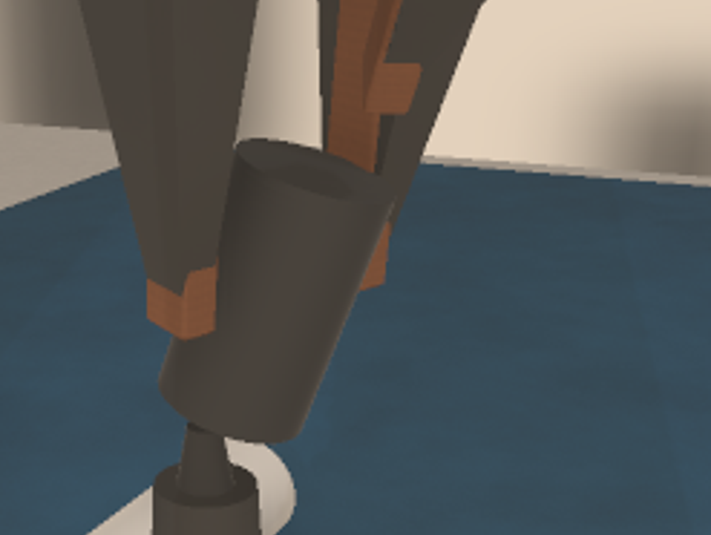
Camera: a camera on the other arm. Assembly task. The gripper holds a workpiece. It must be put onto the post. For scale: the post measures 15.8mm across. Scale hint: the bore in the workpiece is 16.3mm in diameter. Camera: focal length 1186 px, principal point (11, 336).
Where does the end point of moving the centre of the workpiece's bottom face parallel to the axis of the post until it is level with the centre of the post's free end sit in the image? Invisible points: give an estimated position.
(229, 424)
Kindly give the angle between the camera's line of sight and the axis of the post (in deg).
65.0°
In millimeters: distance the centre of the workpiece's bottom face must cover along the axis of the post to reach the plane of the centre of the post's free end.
3 mm
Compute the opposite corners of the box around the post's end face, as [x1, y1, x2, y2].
[186, 418, 221, 433]
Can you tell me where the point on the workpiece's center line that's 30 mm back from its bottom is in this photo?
(305, 197)
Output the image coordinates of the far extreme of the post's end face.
(204, 418)
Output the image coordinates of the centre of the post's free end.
(204, 425)
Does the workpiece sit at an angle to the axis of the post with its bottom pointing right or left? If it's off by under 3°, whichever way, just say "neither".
Left
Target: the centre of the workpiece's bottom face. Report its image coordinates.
(229, 402)
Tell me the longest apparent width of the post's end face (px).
35 px
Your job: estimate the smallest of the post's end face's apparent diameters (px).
15 px
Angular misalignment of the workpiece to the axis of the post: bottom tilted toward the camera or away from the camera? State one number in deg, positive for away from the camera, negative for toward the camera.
4.1
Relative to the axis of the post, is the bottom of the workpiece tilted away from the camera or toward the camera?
Away
